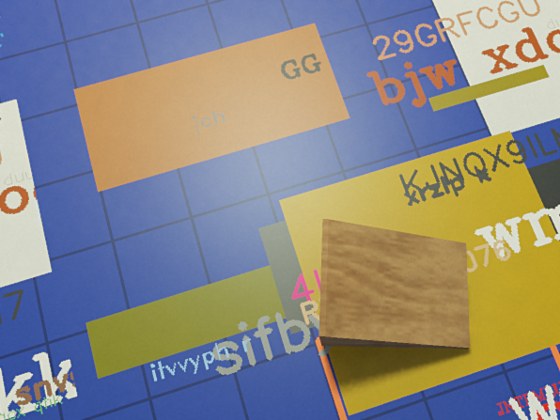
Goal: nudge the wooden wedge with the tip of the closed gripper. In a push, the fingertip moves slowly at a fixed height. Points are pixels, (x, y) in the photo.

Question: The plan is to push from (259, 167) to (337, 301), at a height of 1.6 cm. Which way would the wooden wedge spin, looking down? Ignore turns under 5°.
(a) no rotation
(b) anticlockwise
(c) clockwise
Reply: b
